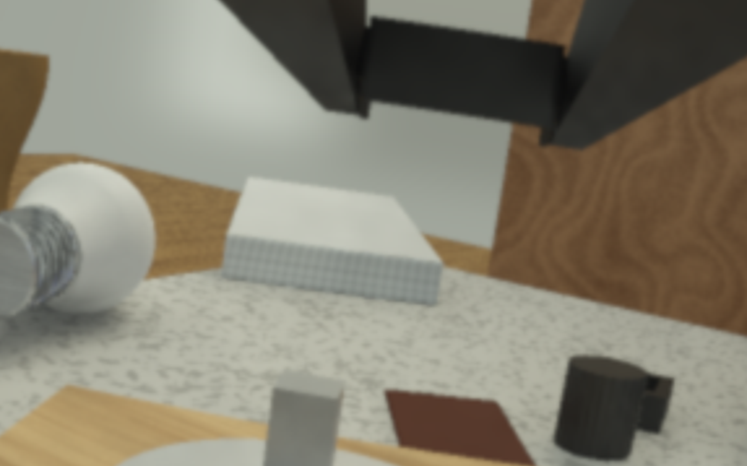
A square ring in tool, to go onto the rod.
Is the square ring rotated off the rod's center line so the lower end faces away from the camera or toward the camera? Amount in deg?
0.0°
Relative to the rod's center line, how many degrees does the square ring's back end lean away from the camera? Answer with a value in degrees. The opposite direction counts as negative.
0.0
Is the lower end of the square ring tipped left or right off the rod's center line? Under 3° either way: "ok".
ok
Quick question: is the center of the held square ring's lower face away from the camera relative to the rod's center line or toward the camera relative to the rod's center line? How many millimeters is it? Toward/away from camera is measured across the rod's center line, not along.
toward, 1 mm
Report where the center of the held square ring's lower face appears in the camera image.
[456, 112]
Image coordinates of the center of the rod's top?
[310, 383]
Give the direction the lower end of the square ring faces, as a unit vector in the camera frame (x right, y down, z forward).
[-0.15, 0.98, 0.12]
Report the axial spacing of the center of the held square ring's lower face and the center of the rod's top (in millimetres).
40 mm
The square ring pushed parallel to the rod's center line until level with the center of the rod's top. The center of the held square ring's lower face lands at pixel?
[410, 401]
